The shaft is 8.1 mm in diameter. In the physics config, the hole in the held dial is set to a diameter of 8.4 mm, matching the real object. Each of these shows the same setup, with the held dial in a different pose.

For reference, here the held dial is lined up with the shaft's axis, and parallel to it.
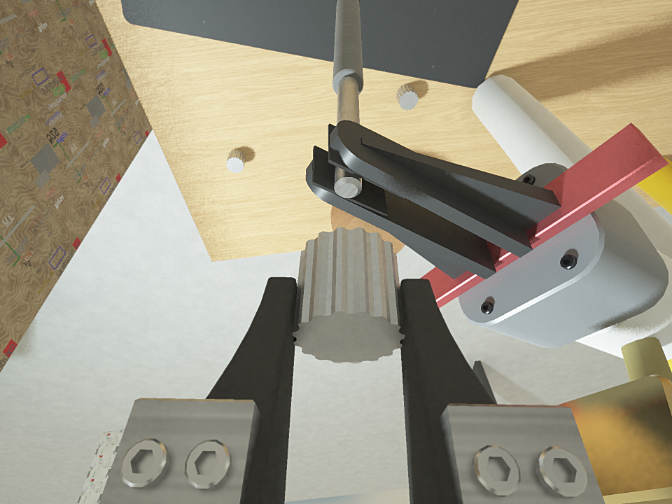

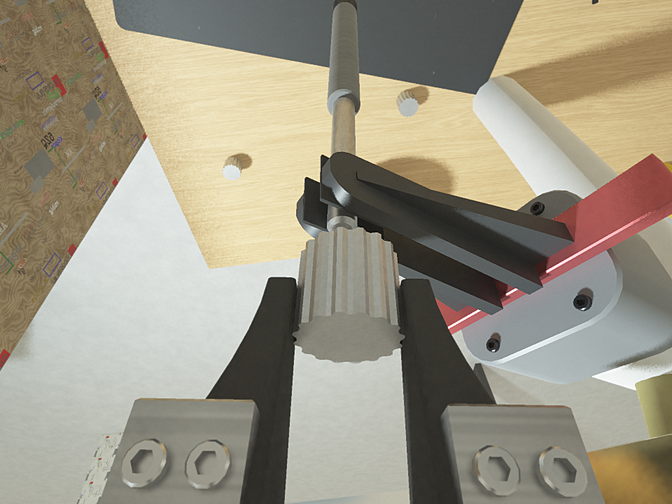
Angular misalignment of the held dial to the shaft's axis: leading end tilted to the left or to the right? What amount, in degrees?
Right, 0.2 degrees

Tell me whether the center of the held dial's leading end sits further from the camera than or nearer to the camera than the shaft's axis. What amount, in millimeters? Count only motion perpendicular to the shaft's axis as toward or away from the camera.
0 mm

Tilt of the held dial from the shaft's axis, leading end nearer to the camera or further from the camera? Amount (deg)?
Nearer, 0.4 degrees
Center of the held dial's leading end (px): [348, 259]
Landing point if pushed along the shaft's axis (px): [348, 230]
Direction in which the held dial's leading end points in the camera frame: [0.02, -0.77, 0.63]

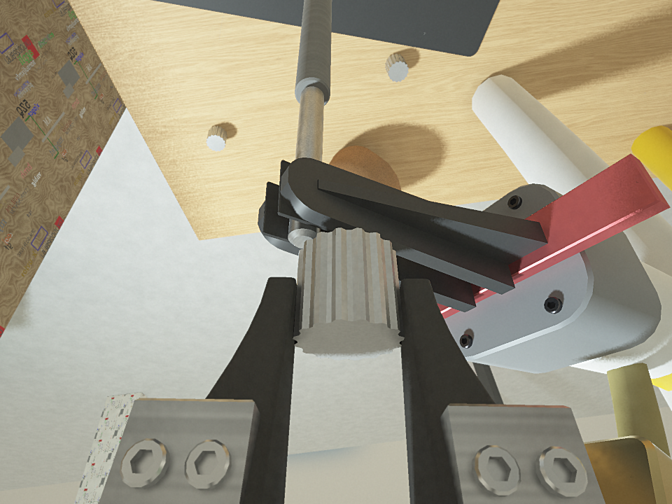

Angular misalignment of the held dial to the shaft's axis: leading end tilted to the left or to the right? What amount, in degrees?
0.0 degrees

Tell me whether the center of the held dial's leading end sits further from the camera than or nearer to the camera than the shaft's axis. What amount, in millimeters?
Nearer, 1 mm

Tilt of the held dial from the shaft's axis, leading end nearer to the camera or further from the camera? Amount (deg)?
0.0 degrees
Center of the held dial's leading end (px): [347, 257]
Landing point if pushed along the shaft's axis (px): [346, 241]
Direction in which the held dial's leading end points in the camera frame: [0.00, -0.83, 0.56]

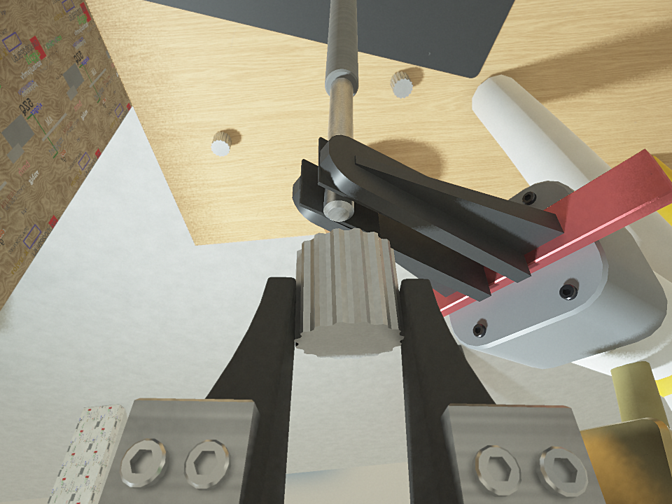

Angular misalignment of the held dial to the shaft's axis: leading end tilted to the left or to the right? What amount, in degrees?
Left, 3.1 degrees

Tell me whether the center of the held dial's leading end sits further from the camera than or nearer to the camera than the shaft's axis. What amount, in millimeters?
Further, 1 mm

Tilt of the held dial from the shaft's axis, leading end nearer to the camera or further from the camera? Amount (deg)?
Nearer, 4.7 degrees
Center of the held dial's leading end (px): [344, 256]
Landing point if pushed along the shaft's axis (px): [345, 217]
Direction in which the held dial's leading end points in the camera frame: [-0.03, -0.85, 0.53]

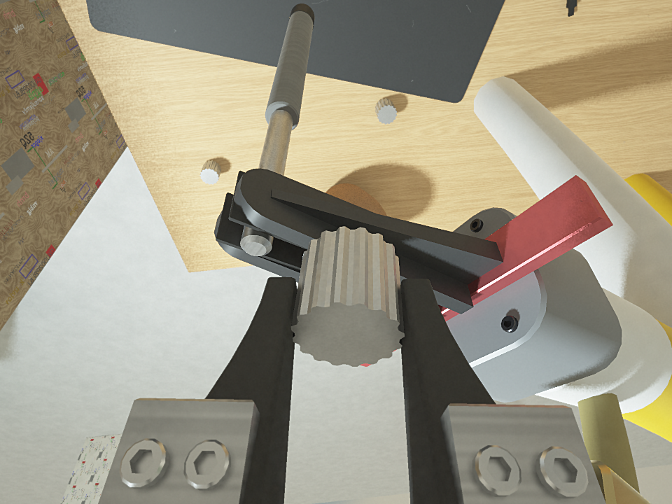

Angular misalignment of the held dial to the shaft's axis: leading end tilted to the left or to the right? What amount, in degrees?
Right, 3.0 degrees

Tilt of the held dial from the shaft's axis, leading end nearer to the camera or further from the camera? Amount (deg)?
Further, 5.0 degrees
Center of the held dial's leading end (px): [350, 262]
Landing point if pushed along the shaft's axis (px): [350, 250]
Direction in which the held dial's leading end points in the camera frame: [0.06, -0.70, 0.71]

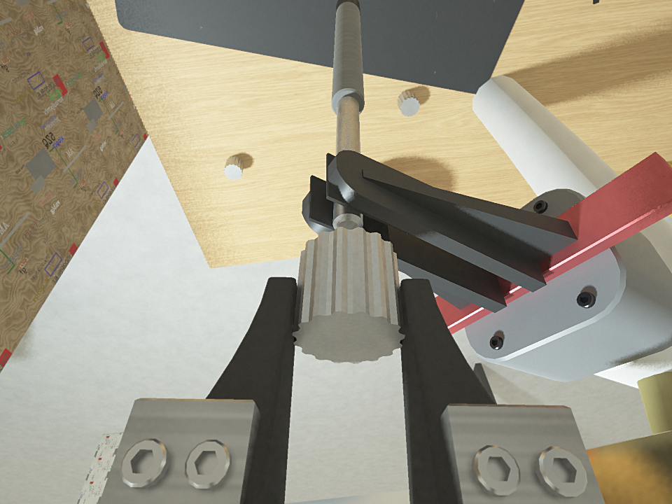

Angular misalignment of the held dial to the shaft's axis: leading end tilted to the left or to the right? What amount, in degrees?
0.0 degrees

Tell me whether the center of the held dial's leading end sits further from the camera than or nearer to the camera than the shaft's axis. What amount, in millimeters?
0 mm

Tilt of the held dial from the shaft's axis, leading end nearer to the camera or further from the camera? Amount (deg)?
0.0 degrees
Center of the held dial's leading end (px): [348, 259]
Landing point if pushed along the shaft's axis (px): [348, 227]
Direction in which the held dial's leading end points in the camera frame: [0.02, -0.77, 0.64]
